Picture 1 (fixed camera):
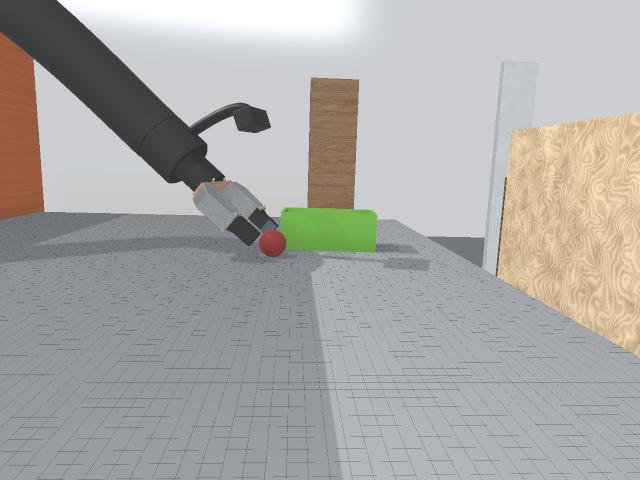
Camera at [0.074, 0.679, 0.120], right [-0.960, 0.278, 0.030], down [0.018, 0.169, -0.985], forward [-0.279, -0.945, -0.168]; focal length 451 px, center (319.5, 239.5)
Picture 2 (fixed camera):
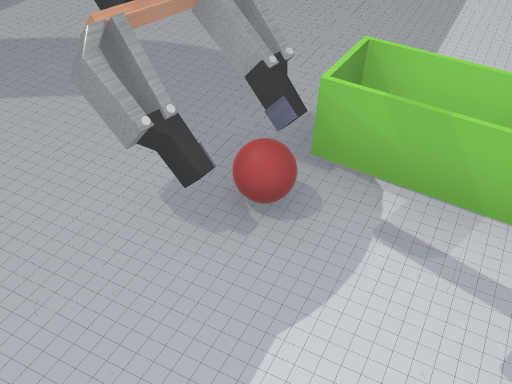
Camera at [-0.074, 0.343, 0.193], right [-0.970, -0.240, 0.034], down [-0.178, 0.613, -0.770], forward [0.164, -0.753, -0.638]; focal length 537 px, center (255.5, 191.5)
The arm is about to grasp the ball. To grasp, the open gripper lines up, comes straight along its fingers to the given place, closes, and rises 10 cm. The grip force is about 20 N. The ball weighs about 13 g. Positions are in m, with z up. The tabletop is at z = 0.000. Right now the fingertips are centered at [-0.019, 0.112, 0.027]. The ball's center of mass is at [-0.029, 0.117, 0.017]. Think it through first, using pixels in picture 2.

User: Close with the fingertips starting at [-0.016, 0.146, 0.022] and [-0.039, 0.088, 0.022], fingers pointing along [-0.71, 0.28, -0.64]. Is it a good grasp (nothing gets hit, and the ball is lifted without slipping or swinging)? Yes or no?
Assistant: Open fingertips: [225, 192] and [294, 136]
Their height above the table: 0.022 m
Way in: clear.
The fingers overlap it by 0.013 m from their tips.
Width at the pads: 0.033 m
Once gripped, the pads press on it about 20° from head-on.
Weight: about 13 g
Center of mass: [264, 170]
The pads can hold that.
Answer: Yes
